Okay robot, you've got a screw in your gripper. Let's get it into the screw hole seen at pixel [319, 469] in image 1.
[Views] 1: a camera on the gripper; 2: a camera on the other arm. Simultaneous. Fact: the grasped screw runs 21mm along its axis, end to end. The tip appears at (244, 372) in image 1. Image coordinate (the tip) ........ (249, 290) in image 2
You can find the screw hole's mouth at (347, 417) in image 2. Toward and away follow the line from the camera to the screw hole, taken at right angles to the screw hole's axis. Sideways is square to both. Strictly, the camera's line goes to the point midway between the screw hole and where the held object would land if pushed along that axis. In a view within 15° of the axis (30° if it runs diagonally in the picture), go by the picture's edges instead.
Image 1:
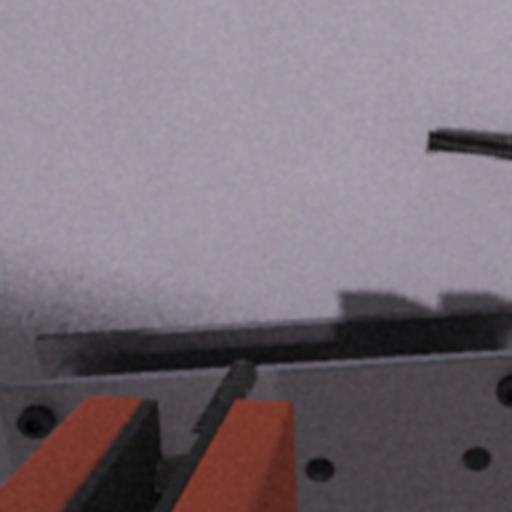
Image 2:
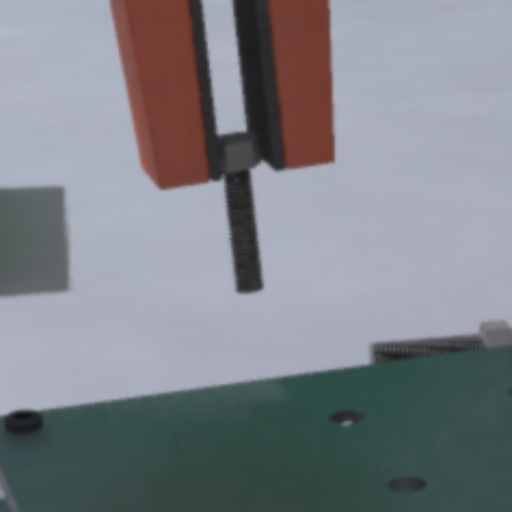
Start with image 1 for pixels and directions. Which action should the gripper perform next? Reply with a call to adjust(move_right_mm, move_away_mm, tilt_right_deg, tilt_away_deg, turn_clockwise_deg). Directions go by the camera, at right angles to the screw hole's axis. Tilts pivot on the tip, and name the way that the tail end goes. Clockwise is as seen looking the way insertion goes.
adjust(14.4, 21.1, 4, 2, 0)
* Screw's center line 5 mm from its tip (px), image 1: (231, 395)
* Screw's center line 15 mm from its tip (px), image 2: (237, 181)
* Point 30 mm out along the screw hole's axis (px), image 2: (340, 186)
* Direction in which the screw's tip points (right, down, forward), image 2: [0.13, 0.94, 0.32]
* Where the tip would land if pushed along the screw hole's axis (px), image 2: (253, 360)
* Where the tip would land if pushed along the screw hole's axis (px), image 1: (263, 329)
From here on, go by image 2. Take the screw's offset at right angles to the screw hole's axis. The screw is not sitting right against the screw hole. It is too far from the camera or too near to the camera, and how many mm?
Too far from the camera, by 23 mm.
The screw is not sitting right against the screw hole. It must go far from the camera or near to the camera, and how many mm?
Near to the camera, by 23 mm.
